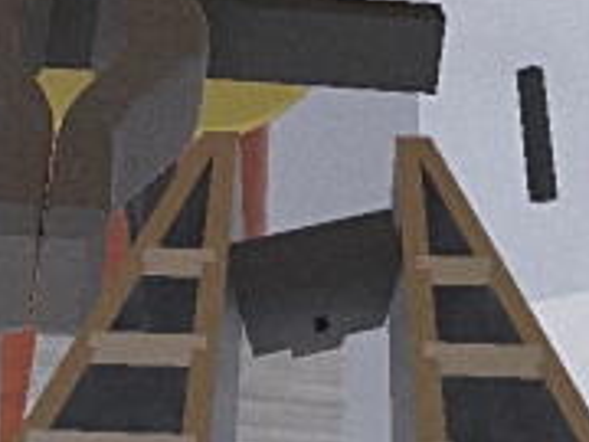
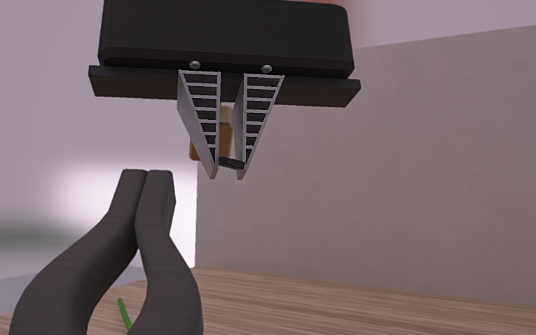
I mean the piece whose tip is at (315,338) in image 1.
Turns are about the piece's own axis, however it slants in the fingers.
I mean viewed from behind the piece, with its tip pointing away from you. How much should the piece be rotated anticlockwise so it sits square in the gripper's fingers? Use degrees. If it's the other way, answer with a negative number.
-12.2
